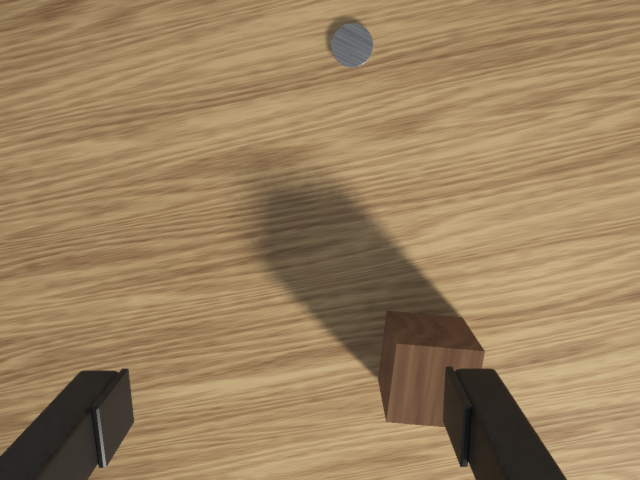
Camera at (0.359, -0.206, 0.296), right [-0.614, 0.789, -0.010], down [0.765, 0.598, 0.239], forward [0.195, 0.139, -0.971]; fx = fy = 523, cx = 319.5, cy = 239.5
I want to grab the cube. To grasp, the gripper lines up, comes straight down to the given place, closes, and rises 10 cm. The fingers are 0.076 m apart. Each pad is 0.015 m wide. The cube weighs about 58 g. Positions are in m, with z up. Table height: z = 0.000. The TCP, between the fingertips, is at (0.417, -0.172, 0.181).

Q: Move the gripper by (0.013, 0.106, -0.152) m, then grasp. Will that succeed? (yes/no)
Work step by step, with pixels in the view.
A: Open fingertips: (376, 374) and (512, 373)
Their height above the table: 0.029 m
Way in: clear.
The fingers overlap it by 0.017 m from their tips.
Width at the pads: 0.046 m
Once gripped, the pads press on it head-on.
Weight: about 58 g
Center of mass: (426, 366), 0.001 m horizontally from the middle of where it's gripped
The pads can hold that.
Answer: yes

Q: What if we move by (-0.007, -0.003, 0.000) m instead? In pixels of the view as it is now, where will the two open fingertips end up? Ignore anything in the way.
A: (135, 368) and (451, 366)

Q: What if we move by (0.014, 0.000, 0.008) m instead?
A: (86, 457) and (412, 456)

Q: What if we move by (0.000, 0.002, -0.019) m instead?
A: (163, 363) and (434, 361)

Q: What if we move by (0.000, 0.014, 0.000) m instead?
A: (179, 426) and (486, 425)

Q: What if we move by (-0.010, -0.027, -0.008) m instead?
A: (72, 289) and (378, 286)

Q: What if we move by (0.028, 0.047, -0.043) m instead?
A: (245, 461) and (465, 461)

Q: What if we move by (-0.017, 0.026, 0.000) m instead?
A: (259, 405) and (570, 404)

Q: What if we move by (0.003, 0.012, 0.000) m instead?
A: (166, 430) and (473, 429)
